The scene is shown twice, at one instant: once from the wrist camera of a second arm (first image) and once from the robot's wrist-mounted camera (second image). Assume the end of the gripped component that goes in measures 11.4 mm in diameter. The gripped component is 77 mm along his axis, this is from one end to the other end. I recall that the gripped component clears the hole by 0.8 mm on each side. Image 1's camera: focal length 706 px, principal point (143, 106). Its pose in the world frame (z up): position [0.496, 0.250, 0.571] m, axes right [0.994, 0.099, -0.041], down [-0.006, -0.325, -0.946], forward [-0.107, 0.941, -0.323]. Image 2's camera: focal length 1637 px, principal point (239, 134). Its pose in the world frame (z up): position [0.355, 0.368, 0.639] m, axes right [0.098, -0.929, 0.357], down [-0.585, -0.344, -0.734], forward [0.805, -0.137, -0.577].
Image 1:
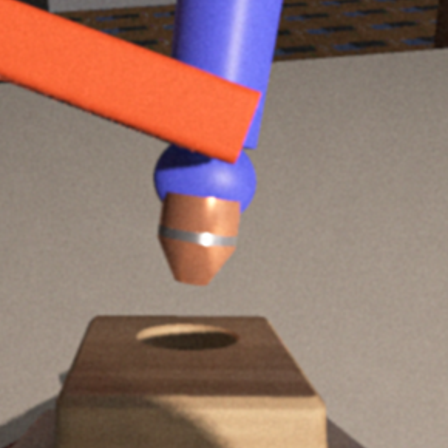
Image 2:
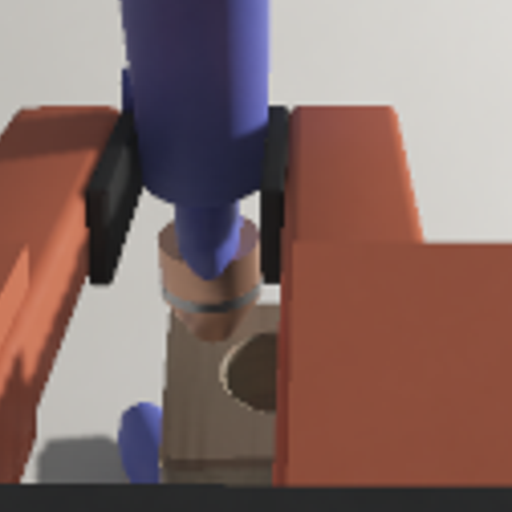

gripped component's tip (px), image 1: (190, 281)
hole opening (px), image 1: (188, 336)
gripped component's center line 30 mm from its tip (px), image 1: (218, 75)
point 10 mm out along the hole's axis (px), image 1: (187, 260)
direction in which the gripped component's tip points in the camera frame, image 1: [-0.14, 0.99, -0.08]
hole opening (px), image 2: (280, 370)
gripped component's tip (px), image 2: (214, 329)
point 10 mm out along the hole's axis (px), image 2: (278, 305)
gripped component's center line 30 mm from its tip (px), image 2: (200, 94)
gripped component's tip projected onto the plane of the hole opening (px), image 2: (216, 367)
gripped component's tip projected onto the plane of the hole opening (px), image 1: (190, 323)
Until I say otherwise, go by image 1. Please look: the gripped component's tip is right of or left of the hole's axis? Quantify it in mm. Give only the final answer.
right, 0.4 mm
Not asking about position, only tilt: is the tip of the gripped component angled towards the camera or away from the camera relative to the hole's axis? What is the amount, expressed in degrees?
towards, 1°
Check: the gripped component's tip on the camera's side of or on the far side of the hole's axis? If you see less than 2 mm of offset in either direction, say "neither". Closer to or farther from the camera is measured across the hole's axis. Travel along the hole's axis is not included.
far side
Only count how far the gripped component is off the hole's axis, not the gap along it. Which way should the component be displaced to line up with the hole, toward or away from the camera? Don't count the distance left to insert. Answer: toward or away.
toward
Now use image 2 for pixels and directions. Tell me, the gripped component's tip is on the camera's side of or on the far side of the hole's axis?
far side
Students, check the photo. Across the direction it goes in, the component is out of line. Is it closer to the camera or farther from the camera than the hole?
Farther
